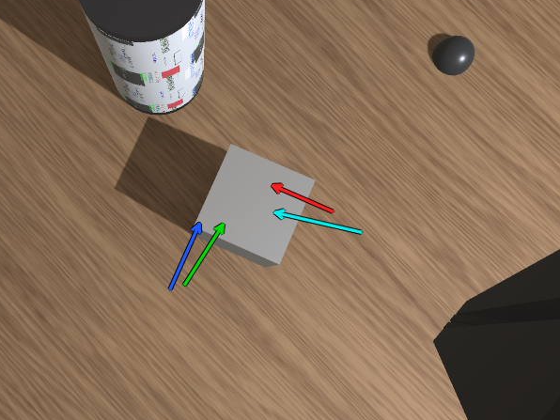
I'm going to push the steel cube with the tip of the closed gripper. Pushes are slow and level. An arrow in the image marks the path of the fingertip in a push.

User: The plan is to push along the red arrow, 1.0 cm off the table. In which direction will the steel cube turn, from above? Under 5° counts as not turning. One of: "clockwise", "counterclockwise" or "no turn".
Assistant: counterclockwise
